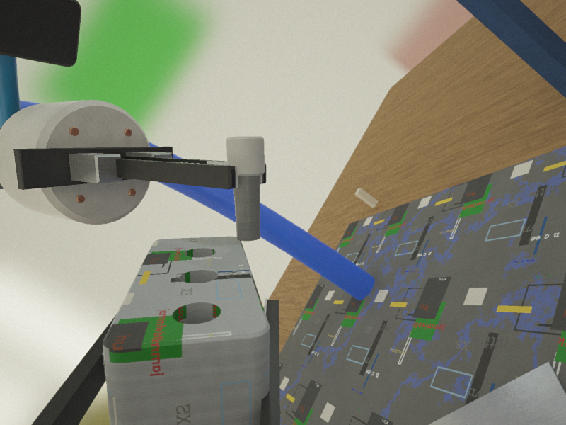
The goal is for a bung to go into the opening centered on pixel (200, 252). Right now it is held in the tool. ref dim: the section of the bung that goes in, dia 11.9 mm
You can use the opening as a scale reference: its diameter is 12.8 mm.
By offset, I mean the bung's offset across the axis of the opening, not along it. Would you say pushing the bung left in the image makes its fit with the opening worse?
No
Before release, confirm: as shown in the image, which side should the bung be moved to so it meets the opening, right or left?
Left
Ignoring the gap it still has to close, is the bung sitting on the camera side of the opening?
No
